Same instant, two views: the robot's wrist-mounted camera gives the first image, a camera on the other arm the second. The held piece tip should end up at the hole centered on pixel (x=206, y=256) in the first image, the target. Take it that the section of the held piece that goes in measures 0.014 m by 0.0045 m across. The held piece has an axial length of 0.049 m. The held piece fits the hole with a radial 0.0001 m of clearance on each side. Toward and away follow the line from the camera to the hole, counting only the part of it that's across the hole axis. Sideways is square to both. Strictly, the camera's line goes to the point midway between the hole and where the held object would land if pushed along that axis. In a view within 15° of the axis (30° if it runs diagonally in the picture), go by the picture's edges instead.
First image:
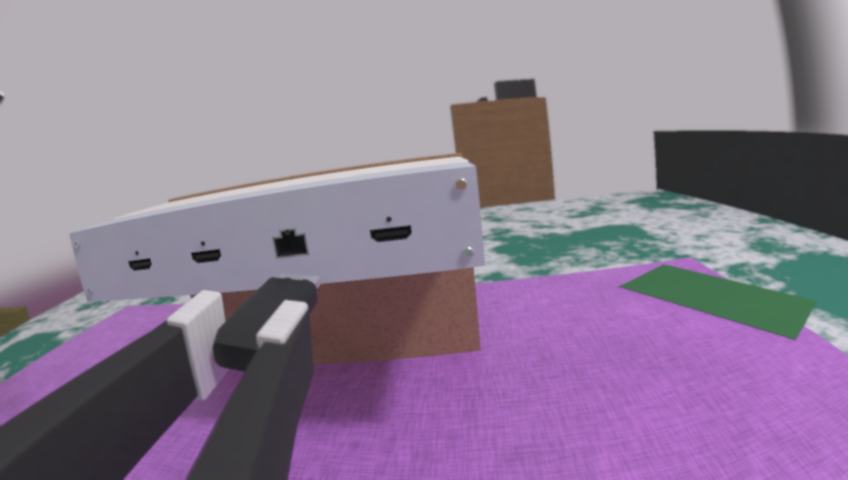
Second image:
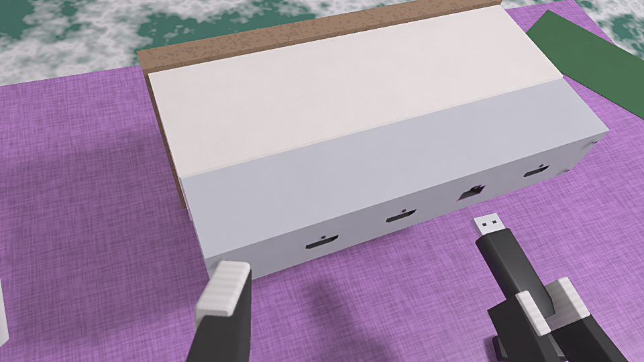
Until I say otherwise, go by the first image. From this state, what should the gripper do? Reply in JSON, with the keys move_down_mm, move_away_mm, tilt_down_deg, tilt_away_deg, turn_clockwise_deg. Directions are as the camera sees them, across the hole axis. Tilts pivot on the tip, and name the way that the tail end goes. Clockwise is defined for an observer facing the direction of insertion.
{"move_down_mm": -26.9, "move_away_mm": 32.8, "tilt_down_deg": -2, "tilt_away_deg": -3, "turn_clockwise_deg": -11}
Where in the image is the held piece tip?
(300, 280)
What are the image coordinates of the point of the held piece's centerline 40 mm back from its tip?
(252, 339)
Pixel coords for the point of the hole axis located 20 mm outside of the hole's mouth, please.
(178, 272)
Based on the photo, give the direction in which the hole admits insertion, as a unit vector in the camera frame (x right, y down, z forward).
[0.02, -0.23, 0.97]
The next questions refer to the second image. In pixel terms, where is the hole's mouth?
(400, 216)
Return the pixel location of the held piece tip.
(481, 217)
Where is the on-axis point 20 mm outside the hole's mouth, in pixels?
(423, 257)
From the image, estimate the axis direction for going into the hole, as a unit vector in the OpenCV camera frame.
[-0.38, -0.80, 0.47]
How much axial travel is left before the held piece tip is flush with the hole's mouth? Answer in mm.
9 mm
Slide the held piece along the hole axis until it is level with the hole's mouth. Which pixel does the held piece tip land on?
(471, 201)
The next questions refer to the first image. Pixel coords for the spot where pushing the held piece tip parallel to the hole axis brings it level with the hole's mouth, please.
(308, 272)
